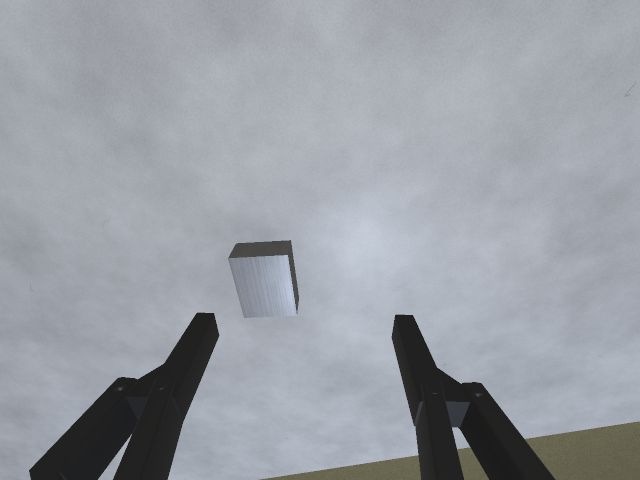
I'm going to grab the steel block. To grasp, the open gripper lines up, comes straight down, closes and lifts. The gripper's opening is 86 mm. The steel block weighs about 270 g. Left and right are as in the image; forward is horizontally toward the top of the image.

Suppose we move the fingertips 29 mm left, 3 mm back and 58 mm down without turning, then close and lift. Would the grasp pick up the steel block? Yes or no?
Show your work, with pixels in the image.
Open fingertips: (202, 263) and (331, 264)
Their height above the table: 7 mm
Way in: clear.
The fingers overlap it by 11 mm from their tips.
Width at the pads: 37 mm
Once gripped, the pads press on it head-on.
Weight: about 270 g
Center of mass: (266, 280), 11 mm horizontally from the middle of where it's gripped
The pads can hold that.
Answer: Yes
